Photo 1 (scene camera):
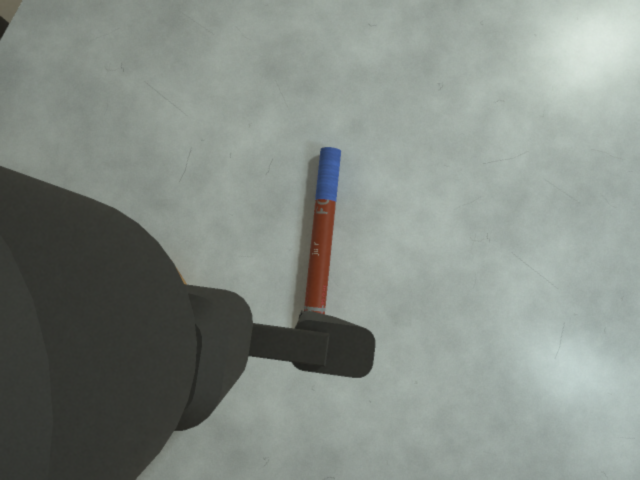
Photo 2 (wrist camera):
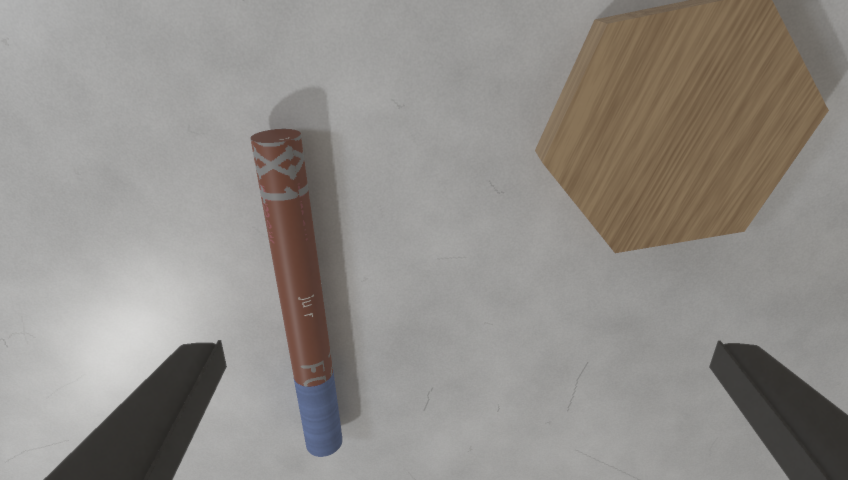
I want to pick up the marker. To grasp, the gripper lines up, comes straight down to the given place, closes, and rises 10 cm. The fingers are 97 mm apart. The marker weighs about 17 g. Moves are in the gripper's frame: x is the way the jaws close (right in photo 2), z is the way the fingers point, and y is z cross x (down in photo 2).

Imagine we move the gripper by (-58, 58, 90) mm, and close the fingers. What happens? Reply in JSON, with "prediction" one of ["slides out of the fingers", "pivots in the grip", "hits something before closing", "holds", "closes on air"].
{"prediction": "holds"}

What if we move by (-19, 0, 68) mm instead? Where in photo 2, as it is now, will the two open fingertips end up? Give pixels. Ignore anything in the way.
(235, 209) and (546, 211)

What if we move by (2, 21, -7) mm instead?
(237, 457) and (711, 457)
